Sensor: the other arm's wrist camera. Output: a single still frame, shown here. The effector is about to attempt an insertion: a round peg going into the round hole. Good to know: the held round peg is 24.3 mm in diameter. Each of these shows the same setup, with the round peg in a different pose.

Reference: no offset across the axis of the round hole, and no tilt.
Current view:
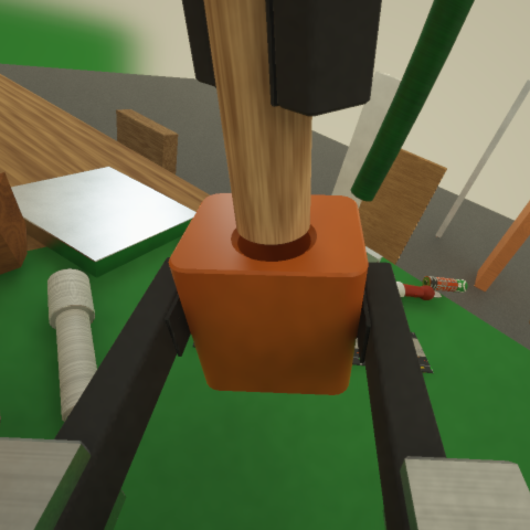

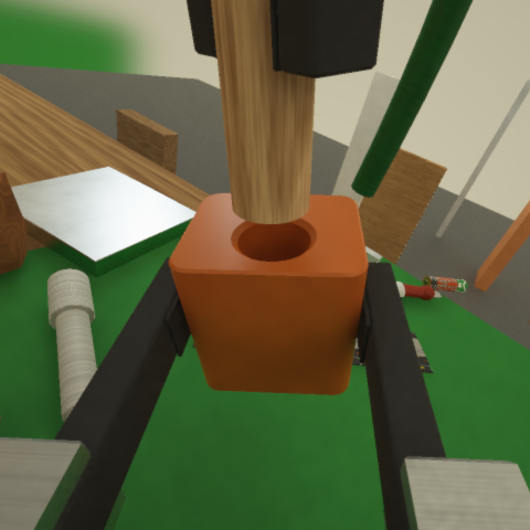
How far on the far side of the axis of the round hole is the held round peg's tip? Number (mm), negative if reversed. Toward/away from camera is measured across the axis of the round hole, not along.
-0.2
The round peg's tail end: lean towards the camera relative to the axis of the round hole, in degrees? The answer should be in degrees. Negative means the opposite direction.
-2.4
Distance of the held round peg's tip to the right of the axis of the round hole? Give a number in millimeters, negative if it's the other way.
-0.4
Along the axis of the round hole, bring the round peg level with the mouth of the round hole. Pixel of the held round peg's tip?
(273, 235)

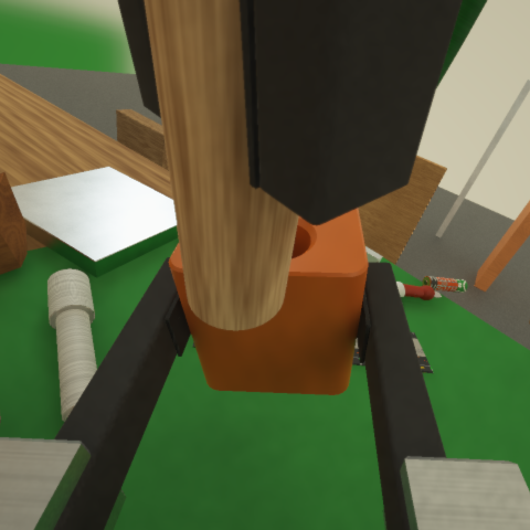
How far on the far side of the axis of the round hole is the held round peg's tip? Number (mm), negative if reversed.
-31.2
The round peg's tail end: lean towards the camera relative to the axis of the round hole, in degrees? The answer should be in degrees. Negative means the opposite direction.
7.5
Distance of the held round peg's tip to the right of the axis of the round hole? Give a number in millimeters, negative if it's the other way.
-12.2
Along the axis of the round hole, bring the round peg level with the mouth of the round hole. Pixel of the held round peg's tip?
(239, 304)

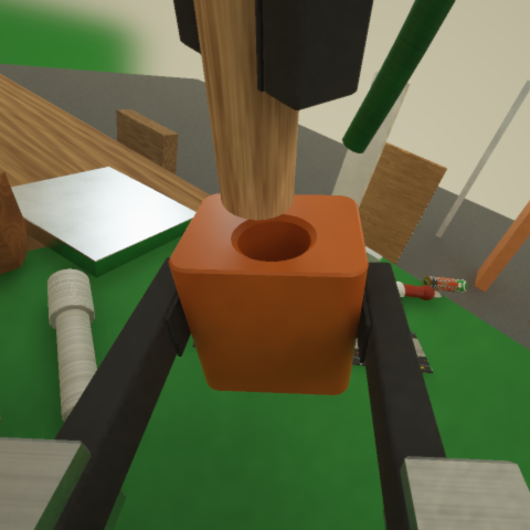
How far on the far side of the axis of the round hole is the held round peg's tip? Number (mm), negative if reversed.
8.3
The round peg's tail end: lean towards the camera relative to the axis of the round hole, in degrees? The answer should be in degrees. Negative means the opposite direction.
9.8
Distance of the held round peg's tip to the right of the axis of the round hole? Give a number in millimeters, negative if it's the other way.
-4.5
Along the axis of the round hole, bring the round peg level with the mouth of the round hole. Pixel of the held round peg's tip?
(260, 223)

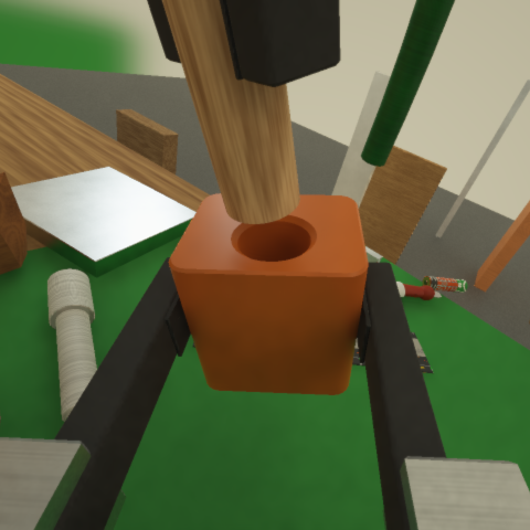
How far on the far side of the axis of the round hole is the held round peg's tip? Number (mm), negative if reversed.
3.2
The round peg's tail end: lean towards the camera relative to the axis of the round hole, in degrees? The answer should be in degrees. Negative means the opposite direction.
4.0
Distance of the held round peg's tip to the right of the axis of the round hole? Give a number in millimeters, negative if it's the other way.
-2.9
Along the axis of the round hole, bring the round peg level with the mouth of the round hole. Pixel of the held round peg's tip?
(265, 230)

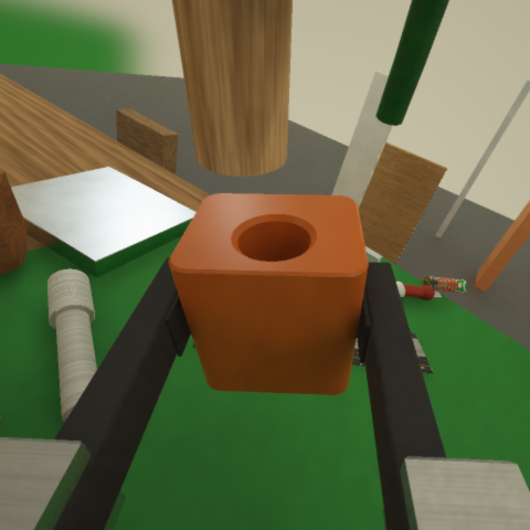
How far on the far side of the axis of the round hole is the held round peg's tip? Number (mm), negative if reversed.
-4.1
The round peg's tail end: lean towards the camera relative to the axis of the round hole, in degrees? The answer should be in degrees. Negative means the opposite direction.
4.0
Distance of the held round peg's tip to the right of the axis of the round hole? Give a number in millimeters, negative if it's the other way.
-7.4
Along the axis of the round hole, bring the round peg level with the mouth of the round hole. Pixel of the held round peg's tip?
(252, 243)

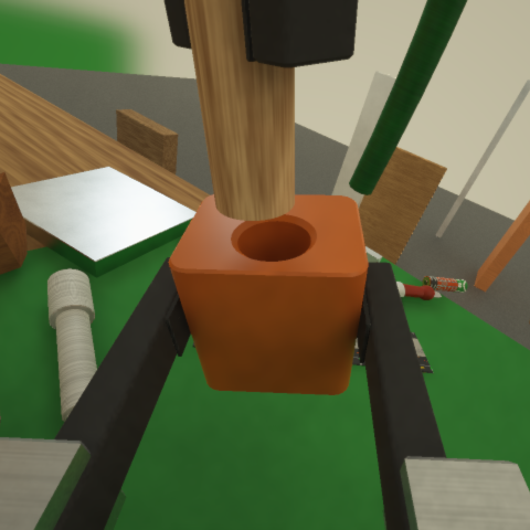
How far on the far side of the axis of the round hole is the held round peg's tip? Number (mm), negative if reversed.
-1.0
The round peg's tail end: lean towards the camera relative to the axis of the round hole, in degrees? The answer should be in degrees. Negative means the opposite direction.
-2.3
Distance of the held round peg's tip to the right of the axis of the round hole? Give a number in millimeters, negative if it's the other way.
-5.1
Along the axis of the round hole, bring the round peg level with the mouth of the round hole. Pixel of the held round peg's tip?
(259, 238)

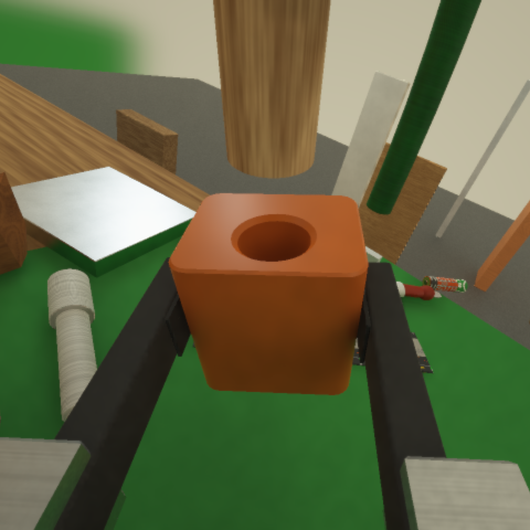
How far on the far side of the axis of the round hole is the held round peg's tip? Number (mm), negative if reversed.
-2.4
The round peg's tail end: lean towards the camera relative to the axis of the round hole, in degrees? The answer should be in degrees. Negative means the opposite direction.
6.1
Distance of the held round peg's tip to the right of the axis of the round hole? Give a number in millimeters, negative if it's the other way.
0.5
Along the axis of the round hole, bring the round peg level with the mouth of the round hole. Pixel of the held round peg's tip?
(275, 239)
